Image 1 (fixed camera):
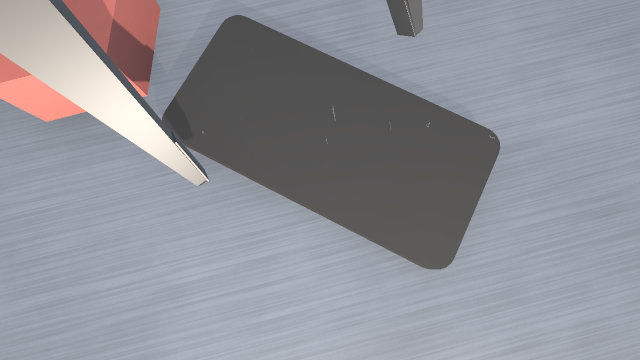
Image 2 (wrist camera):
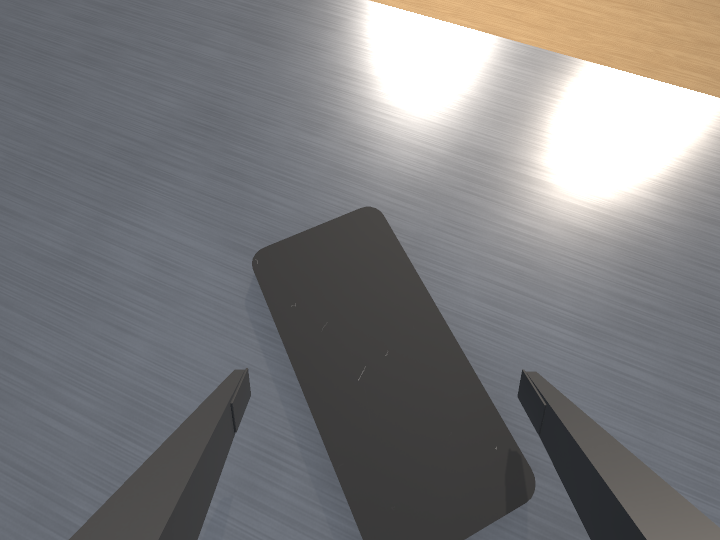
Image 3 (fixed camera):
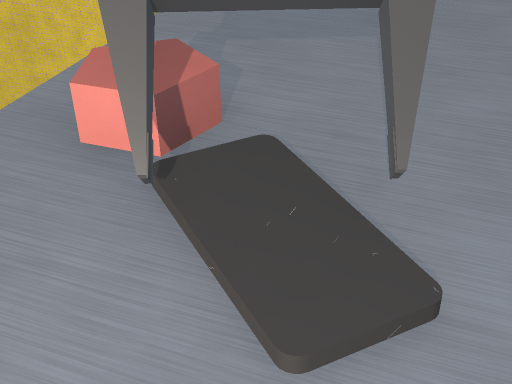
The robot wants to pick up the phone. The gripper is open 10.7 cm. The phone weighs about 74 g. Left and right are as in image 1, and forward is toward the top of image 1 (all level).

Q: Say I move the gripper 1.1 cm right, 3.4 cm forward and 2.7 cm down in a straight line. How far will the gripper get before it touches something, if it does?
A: About 1.6 cm
